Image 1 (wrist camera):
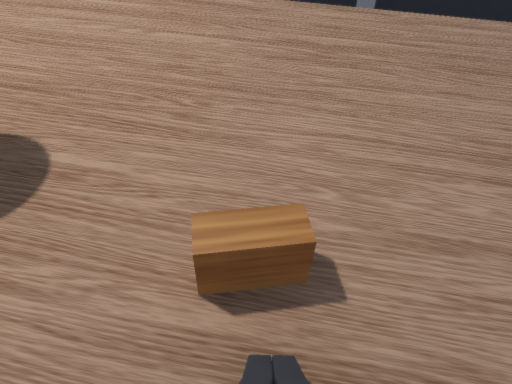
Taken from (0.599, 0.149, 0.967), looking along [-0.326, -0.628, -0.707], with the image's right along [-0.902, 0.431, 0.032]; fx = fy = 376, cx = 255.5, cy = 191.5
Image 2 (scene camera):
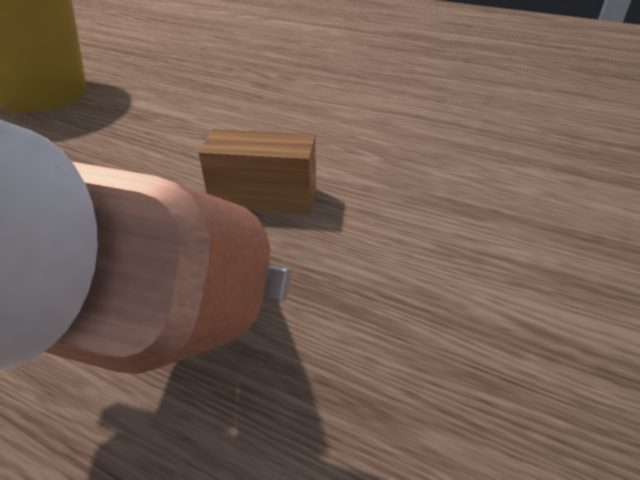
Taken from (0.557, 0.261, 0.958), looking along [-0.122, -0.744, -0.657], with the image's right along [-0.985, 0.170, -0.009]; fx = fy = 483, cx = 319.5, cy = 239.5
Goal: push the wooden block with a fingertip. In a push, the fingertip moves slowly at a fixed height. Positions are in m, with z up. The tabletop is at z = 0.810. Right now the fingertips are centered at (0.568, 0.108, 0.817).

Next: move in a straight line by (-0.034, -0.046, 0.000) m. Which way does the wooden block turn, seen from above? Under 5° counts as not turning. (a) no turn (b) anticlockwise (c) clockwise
b
